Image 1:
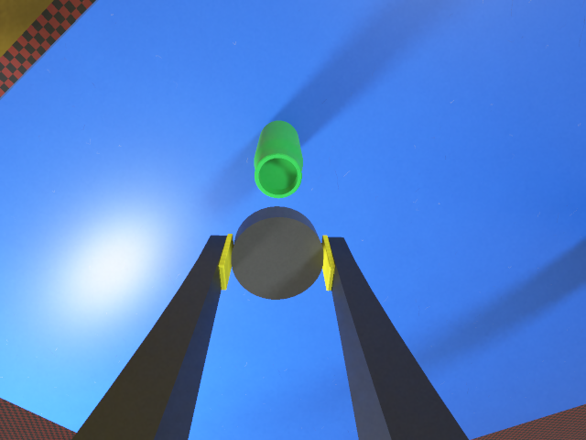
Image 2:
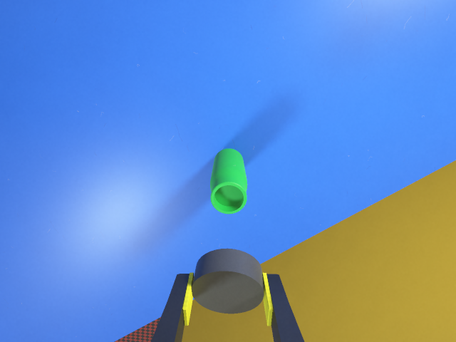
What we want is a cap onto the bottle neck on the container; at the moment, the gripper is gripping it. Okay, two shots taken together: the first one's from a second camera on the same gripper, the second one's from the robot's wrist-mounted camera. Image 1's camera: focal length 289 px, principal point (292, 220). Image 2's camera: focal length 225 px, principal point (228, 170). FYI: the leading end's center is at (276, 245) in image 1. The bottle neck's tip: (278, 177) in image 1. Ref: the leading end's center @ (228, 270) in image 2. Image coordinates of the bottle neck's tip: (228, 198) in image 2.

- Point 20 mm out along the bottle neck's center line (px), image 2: (228, 210)
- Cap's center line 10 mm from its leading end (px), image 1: (277, 256)

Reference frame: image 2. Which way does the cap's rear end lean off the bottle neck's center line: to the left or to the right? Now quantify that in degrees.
Left, 3°

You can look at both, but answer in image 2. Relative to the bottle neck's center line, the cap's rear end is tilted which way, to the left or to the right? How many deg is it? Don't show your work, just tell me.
Left, 3°
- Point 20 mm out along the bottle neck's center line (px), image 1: (278, 188)
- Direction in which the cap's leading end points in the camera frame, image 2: [0.06, -0.51, 0.86]

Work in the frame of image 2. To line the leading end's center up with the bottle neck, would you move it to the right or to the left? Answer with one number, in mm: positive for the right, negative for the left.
0
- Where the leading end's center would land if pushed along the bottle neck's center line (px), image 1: (278, 177)

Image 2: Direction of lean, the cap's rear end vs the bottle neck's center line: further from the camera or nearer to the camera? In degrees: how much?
Further, 9°

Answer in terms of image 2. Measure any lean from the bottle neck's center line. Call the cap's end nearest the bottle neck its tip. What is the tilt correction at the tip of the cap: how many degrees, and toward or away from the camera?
9° away from the camera
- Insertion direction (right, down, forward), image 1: [-0.04, -0.49, 0.87]
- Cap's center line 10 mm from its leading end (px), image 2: (227, 287)
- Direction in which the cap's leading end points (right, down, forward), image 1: [-0.10, -0.36, 0.93]
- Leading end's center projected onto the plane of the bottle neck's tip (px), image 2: (228, 198)
